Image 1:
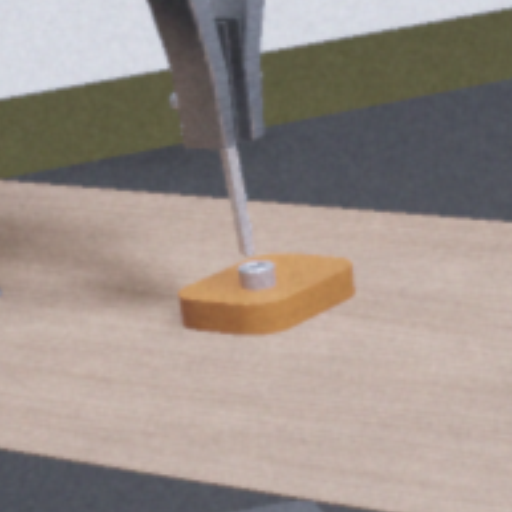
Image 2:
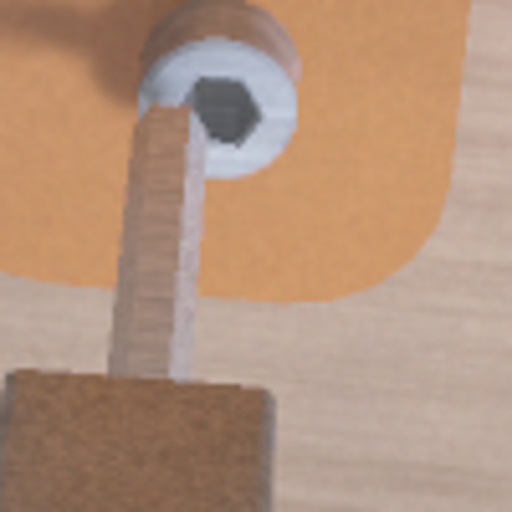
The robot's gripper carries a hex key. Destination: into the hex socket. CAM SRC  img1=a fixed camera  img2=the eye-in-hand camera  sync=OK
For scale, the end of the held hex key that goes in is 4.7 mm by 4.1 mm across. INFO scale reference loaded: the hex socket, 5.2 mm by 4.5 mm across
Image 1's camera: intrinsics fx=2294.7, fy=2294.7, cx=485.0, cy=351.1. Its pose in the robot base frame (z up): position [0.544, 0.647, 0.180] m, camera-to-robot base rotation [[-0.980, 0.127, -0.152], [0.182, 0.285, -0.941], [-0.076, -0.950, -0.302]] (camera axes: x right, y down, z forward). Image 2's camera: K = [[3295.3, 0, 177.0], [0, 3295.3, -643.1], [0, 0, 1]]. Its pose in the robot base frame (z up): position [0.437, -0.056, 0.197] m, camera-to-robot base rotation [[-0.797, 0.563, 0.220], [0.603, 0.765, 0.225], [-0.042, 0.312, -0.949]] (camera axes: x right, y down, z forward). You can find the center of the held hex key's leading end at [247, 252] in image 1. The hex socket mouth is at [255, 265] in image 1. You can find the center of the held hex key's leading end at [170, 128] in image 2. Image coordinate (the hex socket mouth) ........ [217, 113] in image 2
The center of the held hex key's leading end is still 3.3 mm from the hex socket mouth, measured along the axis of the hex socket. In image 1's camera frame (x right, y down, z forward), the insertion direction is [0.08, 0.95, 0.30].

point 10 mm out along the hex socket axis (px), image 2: [212, 201]
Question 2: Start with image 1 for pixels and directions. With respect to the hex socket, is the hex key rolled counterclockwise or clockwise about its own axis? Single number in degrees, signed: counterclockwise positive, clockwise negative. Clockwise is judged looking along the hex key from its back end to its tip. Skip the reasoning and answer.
1
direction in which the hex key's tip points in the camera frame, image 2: [0.05, -0.41, 0.91]
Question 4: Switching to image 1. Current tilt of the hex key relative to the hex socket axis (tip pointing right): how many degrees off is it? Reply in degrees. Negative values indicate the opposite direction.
4
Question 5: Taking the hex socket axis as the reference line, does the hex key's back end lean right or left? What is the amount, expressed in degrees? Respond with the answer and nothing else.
left, 4°
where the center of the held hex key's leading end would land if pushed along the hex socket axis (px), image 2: [172, 101]
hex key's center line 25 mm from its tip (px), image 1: [231, 168]
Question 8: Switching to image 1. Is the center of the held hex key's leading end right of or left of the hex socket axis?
left
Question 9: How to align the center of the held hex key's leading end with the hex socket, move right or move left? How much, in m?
right, 0.0019 m
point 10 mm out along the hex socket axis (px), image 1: [252, 230]
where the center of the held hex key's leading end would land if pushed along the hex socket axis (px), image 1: [248, 264]
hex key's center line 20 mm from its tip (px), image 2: [151, 349]
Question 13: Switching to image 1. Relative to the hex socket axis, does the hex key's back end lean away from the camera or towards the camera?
towards
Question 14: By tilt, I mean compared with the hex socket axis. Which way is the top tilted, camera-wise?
Toward the camera.
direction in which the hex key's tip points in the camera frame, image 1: [0.13, 0.91, 0.38]
